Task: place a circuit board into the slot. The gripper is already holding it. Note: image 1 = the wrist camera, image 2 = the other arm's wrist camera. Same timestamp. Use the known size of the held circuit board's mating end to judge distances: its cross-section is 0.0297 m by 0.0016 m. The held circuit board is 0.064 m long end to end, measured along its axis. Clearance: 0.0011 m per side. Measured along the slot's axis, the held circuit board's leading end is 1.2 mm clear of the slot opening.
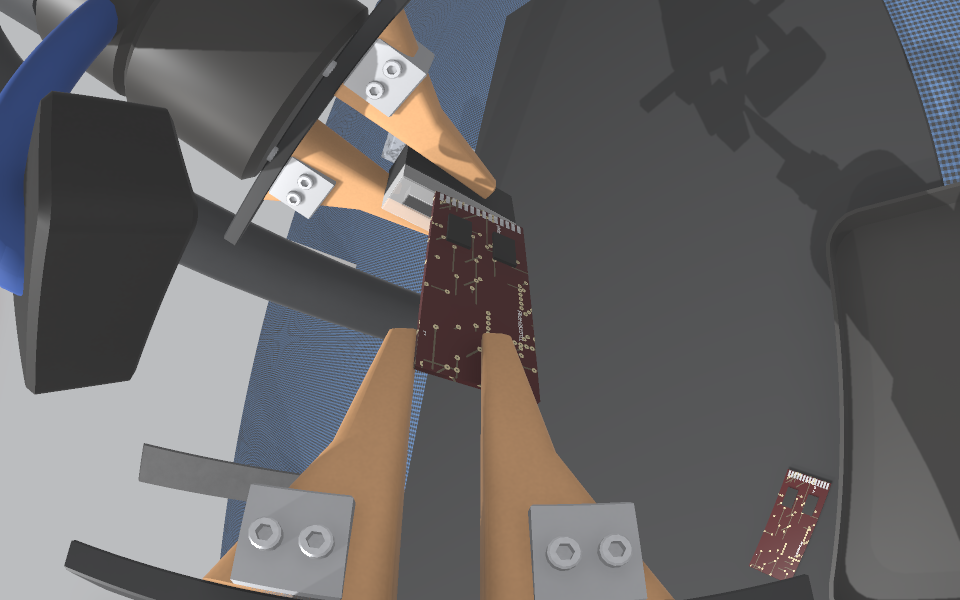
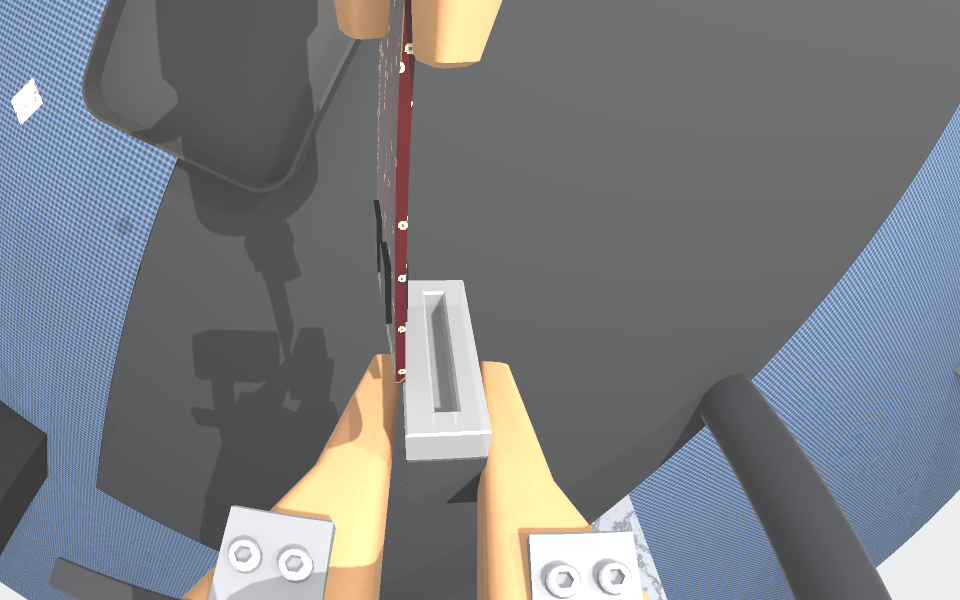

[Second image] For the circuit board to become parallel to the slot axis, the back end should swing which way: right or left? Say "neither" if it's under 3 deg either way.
neither
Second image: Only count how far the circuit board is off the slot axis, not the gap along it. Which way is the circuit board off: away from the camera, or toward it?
away
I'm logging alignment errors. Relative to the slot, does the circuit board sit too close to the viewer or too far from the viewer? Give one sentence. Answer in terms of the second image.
It sits too far from the viewer.
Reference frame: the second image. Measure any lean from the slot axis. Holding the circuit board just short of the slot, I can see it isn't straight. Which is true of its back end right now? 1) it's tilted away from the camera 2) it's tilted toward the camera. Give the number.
2
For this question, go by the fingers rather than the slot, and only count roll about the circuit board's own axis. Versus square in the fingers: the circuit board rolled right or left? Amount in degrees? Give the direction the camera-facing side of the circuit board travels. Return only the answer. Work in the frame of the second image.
22.9 deg left
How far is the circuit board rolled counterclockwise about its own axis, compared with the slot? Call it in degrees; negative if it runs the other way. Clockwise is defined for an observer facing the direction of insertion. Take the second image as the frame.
7.2
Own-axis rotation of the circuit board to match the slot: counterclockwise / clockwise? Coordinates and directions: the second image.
Clockwise
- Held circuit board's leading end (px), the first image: (479, 211)
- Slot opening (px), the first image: (451, 222)
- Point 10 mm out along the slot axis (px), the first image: (450, 242)
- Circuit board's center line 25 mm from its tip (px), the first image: (479, 265)
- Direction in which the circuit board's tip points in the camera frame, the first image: [0.00, -0.71, 0.70]
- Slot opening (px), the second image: (438, 344)
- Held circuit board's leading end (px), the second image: (390, 324)
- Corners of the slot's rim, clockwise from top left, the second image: (424, 293), (442, 292), (458, 409), (434, 410)
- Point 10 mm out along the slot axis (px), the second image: (441, 302)
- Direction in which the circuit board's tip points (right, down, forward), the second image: [-0.11, 0.76, 0.64]
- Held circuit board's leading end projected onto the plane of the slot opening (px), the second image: (390, 329)
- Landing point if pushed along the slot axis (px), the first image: (479, 208)
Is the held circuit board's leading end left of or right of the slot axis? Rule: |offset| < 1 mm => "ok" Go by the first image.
Right
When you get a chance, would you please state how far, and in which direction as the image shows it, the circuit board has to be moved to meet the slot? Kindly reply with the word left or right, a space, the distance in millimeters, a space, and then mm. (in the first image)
left 8.9 mm
